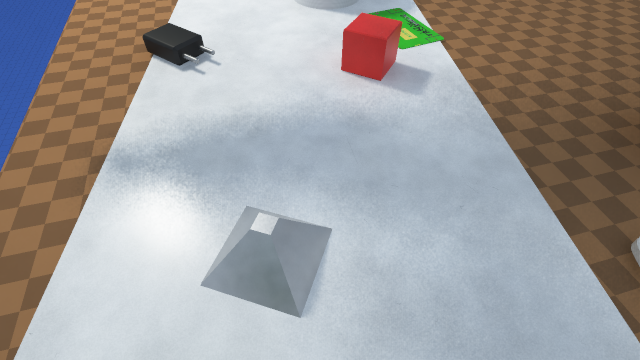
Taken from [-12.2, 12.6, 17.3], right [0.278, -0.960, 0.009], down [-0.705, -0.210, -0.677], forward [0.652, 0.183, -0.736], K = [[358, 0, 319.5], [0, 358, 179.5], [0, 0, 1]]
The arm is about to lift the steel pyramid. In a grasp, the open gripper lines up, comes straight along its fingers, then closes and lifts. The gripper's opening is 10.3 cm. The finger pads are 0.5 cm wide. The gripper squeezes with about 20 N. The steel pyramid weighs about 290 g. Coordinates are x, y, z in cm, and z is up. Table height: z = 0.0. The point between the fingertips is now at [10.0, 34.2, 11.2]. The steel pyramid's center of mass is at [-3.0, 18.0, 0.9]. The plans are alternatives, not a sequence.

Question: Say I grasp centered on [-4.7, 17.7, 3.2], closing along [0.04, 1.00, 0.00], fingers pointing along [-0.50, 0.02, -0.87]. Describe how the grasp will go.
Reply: The fingers miss it, and close on air.

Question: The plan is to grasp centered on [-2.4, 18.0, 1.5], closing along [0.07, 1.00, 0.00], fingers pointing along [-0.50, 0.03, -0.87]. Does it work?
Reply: No.

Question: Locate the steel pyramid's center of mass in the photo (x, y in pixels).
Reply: [268, 246]
